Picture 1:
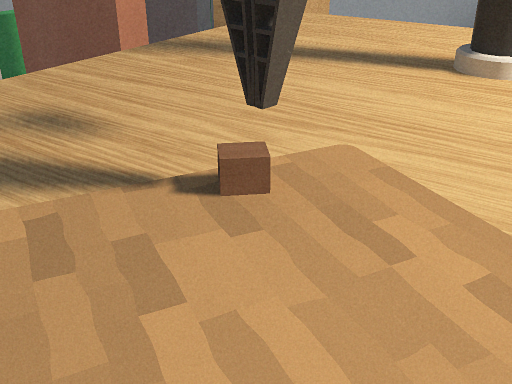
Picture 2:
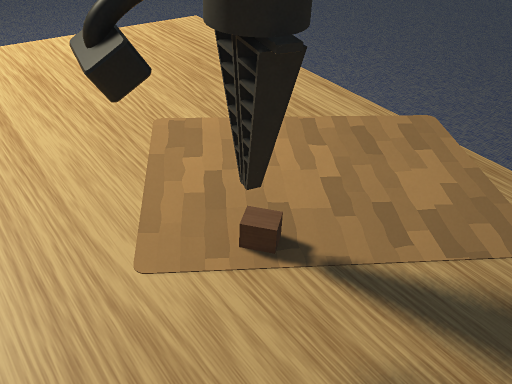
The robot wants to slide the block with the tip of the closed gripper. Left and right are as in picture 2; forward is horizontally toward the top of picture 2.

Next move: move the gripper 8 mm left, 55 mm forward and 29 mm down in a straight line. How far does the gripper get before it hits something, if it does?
All the way
